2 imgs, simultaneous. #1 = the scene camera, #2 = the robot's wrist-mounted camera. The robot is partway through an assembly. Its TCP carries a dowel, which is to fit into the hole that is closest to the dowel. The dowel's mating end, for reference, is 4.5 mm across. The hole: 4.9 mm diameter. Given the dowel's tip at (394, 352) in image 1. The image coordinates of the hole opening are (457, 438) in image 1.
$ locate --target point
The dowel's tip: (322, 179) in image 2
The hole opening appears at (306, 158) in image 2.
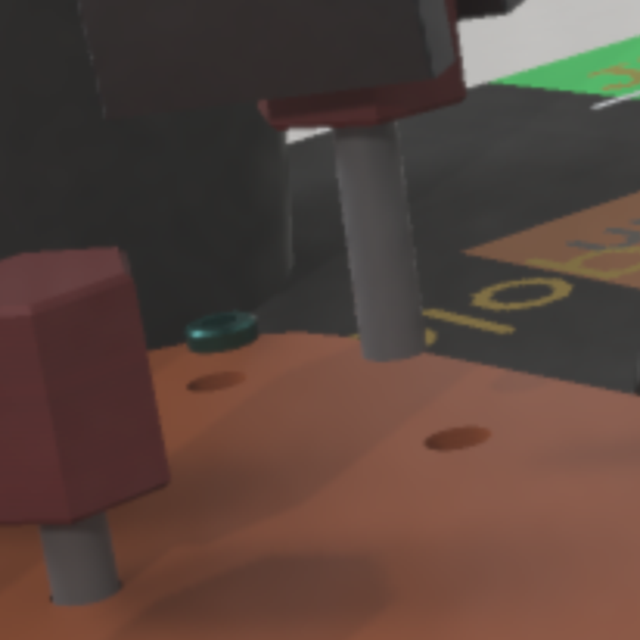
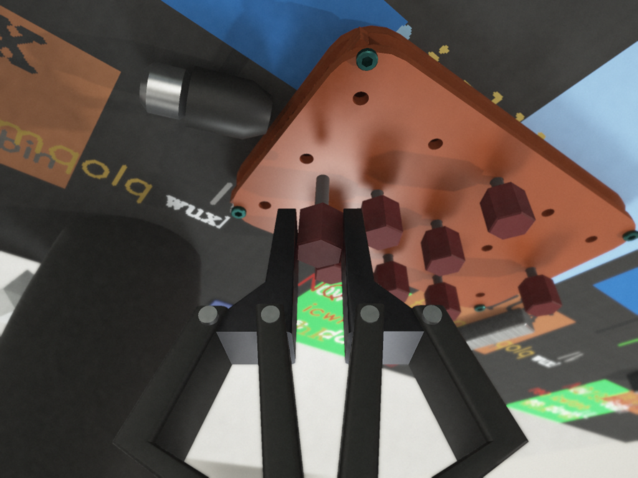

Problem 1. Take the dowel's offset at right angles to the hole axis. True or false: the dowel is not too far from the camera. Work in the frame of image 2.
False
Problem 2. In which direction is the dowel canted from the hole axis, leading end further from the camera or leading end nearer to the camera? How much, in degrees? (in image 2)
Further, 1°
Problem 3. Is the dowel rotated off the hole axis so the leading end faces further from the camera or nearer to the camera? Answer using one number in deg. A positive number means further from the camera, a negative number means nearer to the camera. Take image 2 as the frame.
+1
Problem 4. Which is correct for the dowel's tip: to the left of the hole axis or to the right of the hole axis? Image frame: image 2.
Right
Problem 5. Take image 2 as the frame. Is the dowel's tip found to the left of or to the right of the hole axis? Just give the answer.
Right
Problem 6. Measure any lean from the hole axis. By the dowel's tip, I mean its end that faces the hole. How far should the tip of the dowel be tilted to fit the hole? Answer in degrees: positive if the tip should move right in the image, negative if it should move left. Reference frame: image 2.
-2°
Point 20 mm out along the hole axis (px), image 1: (410, 166)
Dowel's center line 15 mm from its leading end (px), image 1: (365, 139)
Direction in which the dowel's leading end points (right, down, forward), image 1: [0.14, 0.98, 0.11]
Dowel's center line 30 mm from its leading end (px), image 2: (319, 250)
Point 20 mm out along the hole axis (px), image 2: (305, 202)
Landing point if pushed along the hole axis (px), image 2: (322, 162)
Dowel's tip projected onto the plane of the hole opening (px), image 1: (414, 467)
